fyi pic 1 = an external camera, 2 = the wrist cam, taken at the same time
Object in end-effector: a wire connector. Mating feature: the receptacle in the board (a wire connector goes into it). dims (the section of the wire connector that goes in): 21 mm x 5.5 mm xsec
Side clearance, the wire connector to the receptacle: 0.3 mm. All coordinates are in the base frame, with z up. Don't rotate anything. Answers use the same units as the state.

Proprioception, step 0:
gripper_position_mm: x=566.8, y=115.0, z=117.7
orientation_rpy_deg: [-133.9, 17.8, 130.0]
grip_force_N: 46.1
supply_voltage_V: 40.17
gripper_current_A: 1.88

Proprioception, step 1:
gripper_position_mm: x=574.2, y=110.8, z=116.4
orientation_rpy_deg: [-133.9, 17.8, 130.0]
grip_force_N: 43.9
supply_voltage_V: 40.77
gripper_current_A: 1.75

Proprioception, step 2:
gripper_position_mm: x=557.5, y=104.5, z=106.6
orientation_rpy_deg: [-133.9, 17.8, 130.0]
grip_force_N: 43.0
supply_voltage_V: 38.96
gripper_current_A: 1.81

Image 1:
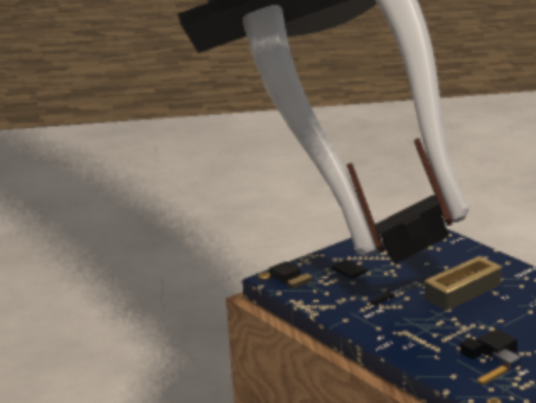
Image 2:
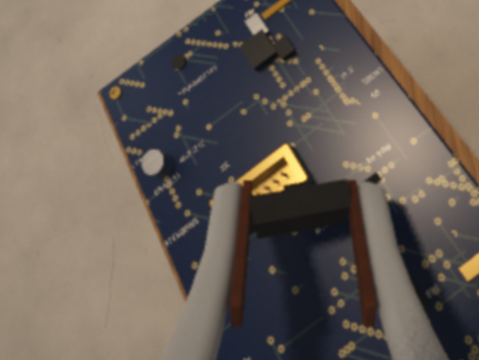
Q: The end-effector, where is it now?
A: x=557.5, y=104.5, z=106.6
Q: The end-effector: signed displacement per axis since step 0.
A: x=-9.3, y=-10.5, z=-11.1
